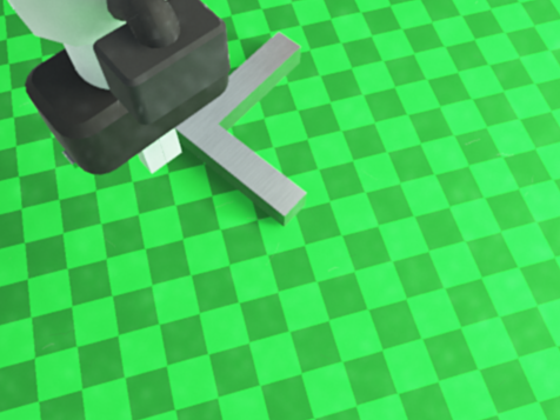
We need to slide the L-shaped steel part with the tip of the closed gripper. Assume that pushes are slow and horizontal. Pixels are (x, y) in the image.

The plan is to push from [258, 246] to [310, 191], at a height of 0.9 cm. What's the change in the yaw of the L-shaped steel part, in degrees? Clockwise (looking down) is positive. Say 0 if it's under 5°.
-23
